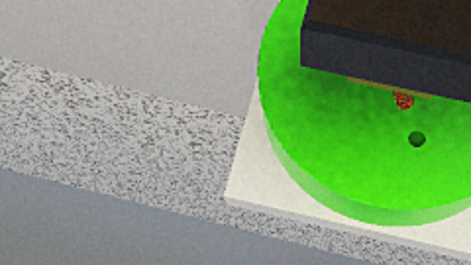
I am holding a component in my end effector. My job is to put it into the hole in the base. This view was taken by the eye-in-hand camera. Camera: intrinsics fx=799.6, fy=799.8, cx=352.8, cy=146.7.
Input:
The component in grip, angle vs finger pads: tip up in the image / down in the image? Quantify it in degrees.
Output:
Unclear from this view: probably between 10° up and 21° down. A closer look or another angle would help.
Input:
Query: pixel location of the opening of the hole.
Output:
[416, 139]
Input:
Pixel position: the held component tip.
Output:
[405, 102]
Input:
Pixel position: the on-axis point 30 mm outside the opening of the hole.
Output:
[434, 93]
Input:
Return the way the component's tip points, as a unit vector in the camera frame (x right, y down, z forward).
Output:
[0.21, 0.42, 0.88]
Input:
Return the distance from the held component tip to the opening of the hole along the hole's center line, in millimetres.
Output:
20.9 mm
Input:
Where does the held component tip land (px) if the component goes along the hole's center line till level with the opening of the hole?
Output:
[396, 133]
